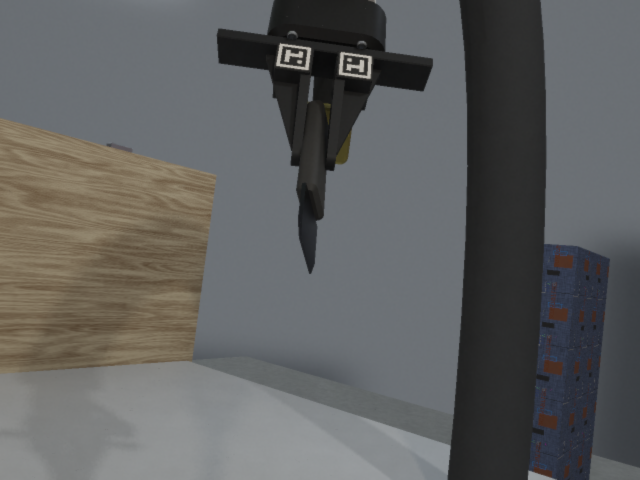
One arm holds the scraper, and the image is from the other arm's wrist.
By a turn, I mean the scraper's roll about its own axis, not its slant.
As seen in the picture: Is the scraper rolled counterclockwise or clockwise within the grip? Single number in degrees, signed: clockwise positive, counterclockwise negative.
-18

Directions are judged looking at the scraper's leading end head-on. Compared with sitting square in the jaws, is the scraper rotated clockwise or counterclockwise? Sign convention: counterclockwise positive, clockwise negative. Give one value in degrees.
18
